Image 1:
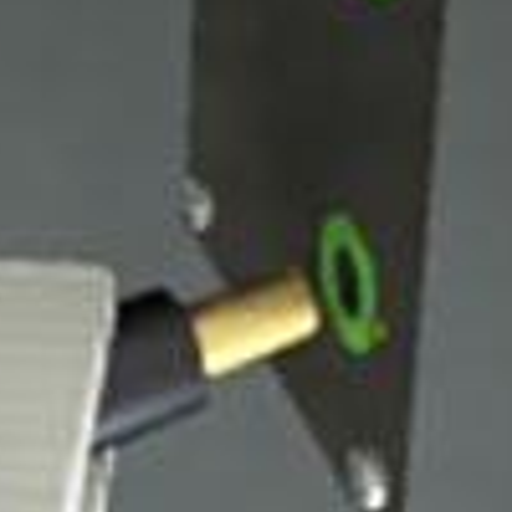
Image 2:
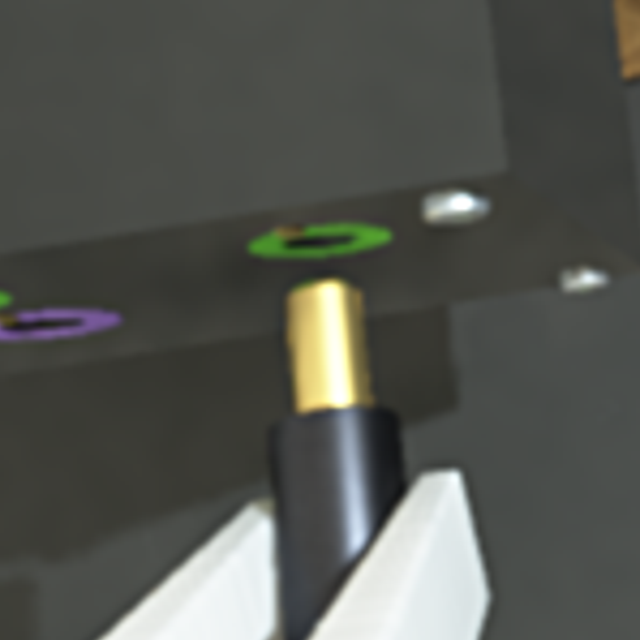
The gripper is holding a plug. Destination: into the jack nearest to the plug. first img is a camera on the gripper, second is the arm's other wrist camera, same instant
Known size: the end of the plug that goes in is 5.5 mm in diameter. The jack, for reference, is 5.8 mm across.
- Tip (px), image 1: [304, 296]
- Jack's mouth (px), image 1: [348, 282]
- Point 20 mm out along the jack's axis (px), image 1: [95, 334]
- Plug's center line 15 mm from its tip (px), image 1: [128, 368]
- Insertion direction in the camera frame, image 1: [0.91, -0.10, 0.40]
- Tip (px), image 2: [322, 288]
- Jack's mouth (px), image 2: [320, 241]
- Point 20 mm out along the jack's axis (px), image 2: [345, 500]
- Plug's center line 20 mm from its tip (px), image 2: [345, 544]
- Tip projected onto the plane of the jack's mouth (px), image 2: [317, 240]
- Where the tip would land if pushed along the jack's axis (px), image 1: [350, 286]

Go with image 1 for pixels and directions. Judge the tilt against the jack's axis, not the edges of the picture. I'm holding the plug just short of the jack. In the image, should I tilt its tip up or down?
Down

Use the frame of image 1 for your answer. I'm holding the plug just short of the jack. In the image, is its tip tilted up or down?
Up

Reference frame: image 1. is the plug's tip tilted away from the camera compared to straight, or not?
yes

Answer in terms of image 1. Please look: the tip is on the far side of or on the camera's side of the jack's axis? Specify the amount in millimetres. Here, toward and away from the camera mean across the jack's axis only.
Camera's side, 0.4 mm

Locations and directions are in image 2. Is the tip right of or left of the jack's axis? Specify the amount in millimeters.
Left, 0.2 mm

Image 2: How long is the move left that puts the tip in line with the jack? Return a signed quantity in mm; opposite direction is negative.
-0.2
